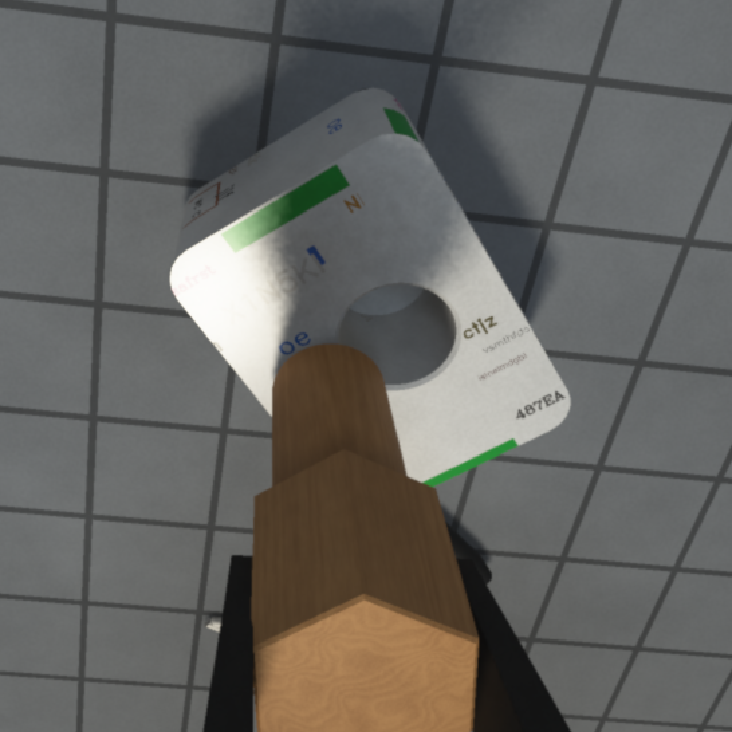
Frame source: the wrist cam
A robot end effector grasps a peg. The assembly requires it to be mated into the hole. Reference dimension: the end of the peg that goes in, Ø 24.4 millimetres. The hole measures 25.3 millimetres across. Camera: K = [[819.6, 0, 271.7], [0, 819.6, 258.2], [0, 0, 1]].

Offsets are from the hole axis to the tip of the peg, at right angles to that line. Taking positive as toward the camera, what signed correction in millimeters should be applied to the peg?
+8 mm
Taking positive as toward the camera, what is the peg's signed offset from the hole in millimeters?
-8 mm
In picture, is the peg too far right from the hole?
No
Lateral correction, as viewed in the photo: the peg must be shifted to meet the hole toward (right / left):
Right
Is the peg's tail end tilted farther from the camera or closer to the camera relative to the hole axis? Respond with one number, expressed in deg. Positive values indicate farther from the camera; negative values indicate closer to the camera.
-3
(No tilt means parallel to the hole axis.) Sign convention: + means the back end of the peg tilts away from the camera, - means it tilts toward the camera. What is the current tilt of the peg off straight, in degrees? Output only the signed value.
-3
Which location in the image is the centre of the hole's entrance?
(397, 338)
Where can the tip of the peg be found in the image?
(328, 388)
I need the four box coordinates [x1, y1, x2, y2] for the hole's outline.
[339, 286, 457, 387]
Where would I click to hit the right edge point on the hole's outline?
(456, 327)
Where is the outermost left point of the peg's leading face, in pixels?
(282, 396)
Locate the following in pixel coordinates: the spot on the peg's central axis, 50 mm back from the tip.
(348, 555)
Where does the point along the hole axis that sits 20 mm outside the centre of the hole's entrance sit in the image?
(413, 394)
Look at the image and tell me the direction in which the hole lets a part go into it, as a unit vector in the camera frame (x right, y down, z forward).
[-0.01, -0.44, 0.90]
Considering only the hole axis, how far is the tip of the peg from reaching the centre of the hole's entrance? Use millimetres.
2 mm
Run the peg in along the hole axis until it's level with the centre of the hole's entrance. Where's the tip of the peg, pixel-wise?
(327, 383)
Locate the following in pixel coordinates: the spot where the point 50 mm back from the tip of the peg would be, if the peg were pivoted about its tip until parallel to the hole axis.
(350, 568)
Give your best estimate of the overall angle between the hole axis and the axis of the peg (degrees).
3°
